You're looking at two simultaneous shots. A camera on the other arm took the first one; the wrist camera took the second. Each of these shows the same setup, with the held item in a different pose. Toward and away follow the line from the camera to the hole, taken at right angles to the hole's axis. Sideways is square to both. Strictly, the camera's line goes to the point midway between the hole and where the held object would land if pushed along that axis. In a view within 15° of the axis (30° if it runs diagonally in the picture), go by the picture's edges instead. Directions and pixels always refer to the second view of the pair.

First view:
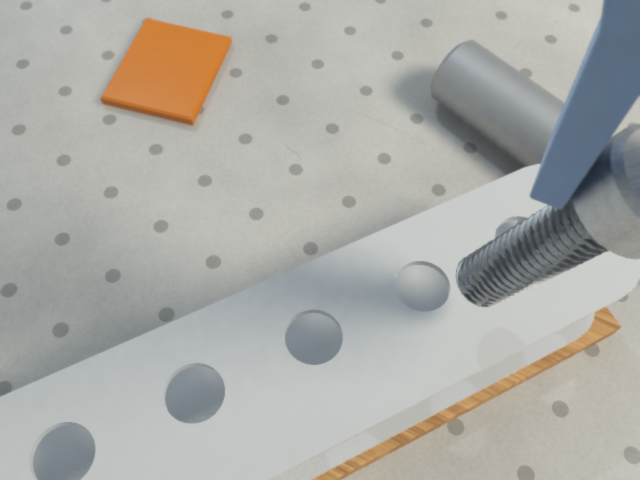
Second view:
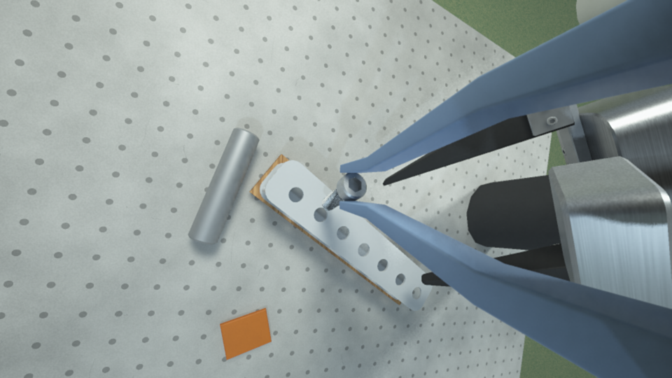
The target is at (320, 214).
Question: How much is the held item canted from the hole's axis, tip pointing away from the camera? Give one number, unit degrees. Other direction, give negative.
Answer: +7

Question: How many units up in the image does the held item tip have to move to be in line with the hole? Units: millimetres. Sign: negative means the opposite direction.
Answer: -8.8

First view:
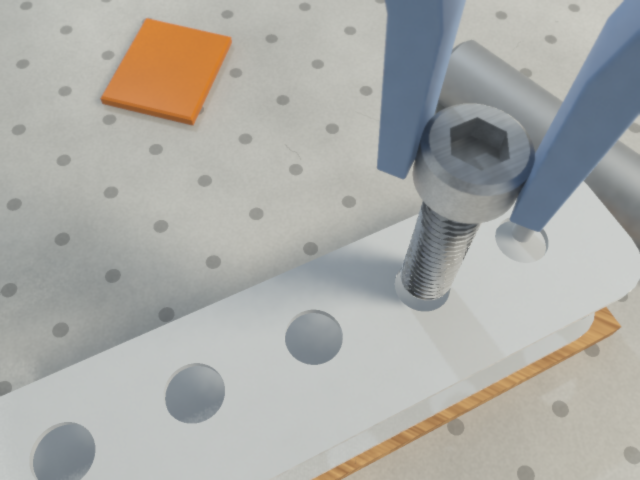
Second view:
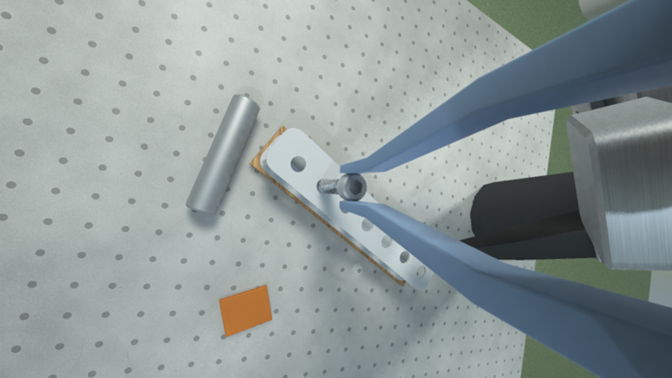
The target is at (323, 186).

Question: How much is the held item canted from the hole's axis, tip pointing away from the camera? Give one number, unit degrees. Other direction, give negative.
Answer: 0

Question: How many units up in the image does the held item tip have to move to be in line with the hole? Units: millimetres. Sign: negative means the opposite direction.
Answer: 0.0

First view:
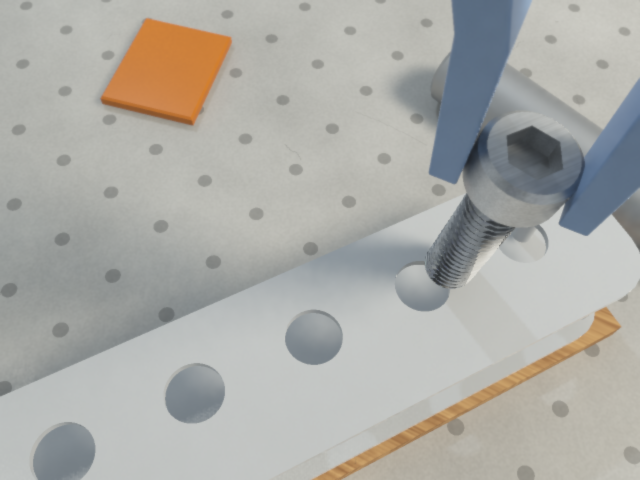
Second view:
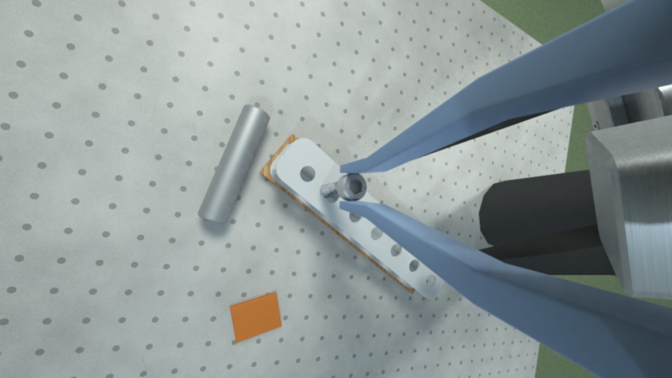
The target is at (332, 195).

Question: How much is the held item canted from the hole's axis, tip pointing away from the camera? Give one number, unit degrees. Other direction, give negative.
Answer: -1

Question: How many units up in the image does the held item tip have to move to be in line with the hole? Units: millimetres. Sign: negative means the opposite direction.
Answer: -2.5

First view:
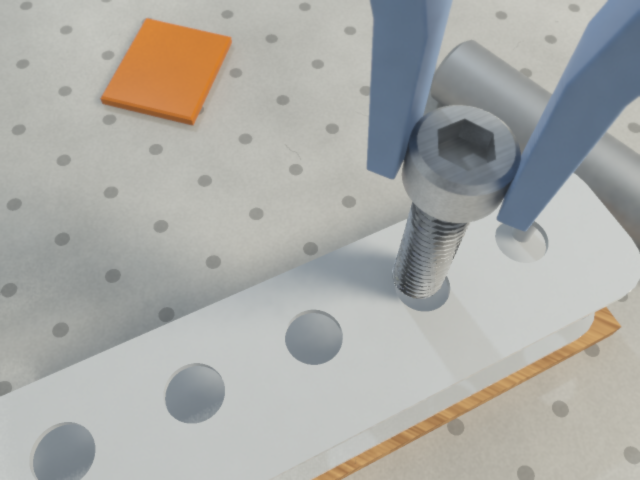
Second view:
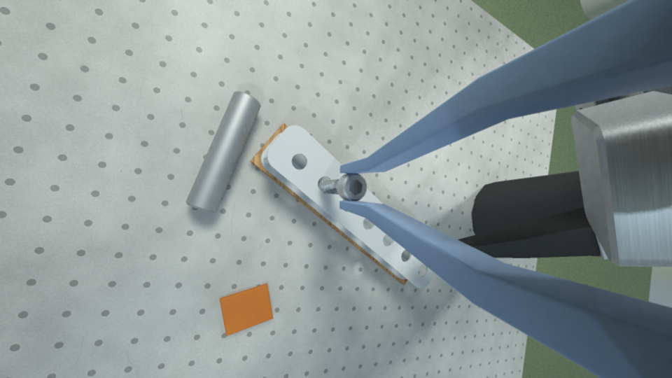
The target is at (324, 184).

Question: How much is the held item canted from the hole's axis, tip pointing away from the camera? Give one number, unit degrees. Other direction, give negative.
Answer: 0

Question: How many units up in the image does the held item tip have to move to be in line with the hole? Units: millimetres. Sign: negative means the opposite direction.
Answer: +1.6

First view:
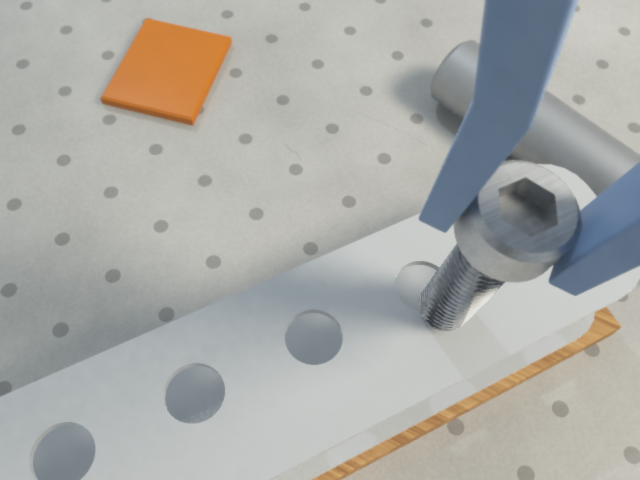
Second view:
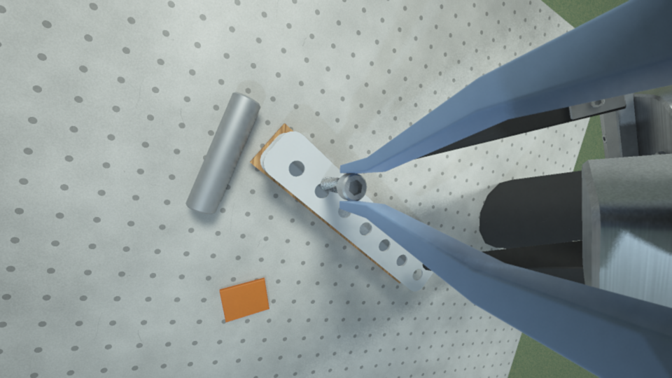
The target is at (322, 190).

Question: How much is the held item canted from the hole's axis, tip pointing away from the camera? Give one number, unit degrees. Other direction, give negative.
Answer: 0

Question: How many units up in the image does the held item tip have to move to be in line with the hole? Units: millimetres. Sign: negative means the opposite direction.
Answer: -5.9
